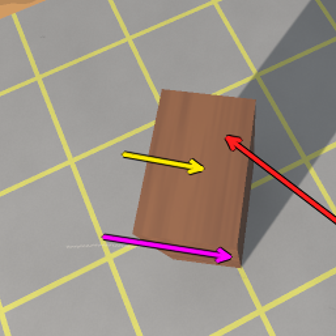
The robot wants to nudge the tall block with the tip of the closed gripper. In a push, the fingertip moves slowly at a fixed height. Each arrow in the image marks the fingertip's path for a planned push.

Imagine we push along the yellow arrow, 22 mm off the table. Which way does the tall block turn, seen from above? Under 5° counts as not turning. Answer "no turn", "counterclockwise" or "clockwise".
clockwise
